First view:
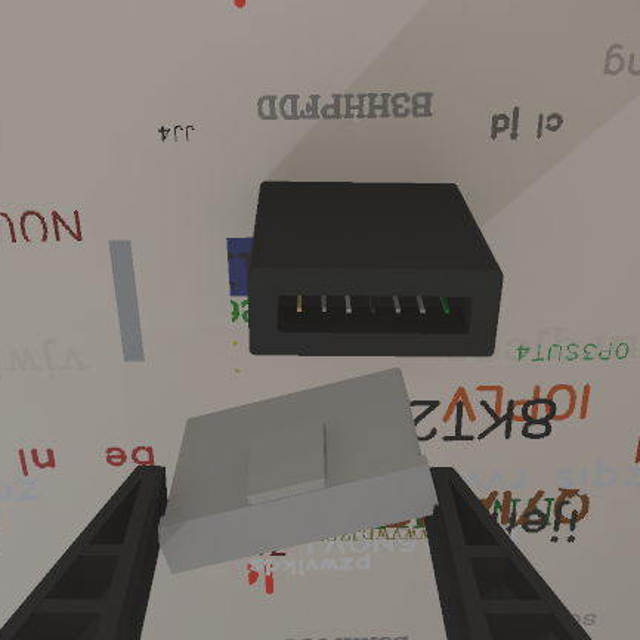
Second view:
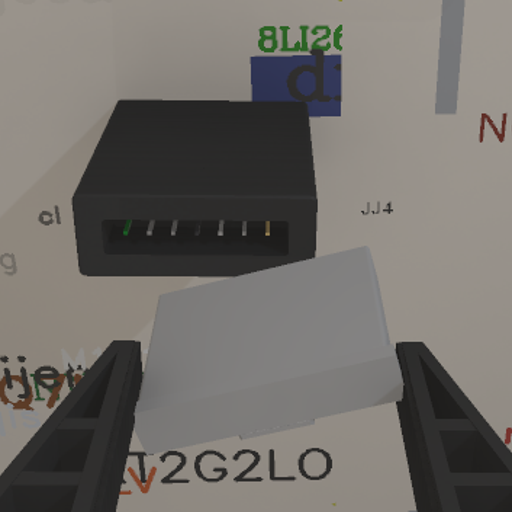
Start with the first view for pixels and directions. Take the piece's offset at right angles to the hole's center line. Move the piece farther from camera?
No
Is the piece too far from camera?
Yes
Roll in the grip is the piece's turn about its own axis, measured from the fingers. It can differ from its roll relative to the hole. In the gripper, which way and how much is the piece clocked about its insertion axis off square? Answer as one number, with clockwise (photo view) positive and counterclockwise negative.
-16°
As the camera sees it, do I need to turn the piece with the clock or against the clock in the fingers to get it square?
with
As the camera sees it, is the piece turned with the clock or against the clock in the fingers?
against
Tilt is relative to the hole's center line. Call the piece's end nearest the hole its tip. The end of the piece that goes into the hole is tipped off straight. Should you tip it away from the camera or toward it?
toward
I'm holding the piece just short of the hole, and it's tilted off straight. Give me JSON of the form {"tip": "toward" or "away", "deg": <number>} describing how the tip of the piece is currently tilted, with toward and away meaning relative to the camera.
{"tip": "away", "deg": 2}
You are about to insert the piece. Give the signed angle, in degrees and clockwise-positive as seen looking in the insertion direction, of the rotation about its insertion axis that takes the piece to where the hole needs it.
+16°
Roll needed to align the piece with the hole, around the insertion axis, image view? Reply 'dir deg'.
cw 16
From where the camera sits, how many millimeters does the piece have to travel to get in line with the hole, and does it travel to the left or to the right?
13.1 mm, to the right
